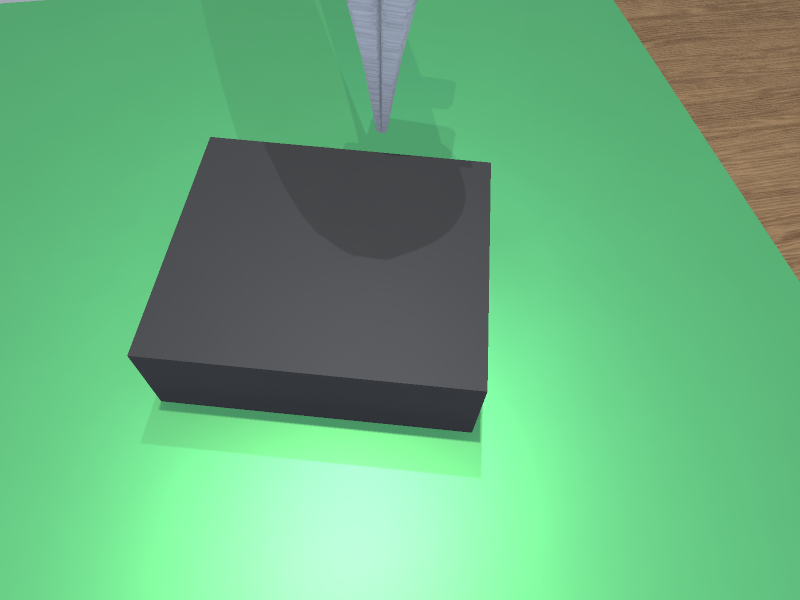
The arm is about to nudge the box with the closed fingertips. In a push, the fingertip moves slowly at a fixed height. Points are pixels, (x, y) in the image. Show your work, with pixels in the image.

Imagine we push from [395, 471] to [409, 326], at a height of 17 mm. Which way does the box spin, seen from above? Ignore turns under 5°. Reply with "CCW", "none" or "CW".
Center of mass: [333, 276]
Looking along the push, its line passes 39 mm right of the center of mass.
Pushing on the right turns it counterclockwise.
Answer: CCW
